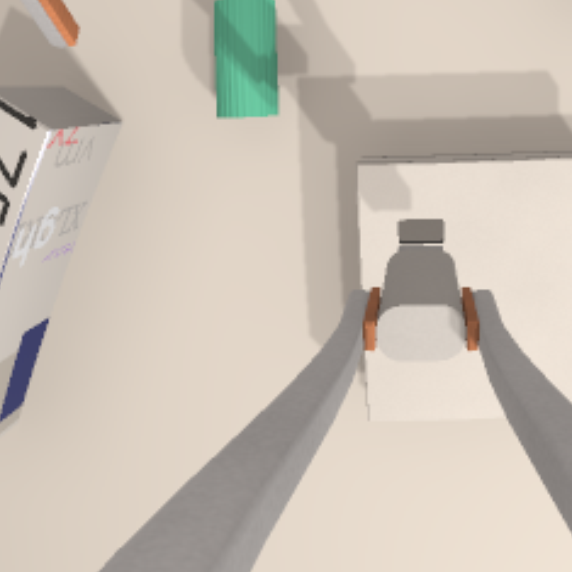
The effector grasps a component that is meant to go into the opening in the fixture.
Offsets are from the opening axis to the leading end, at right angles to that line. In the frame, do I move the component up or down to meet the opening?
up
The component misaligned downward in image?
Yes
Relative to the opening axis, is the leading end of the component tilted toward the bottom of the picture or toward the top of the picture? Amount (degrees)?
0°
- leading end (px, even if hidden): (421, 256)
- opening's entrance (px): (421, 231)
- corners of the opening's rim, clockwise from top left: (398, 219), (443, 218), (444, 243), (398, 244)
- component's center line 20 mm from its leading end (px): (421, 282)
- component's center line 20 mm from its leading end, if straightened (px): (420, 282)
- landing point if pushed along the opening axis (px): (421, 239)
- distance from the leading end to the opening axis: 1.9 mm
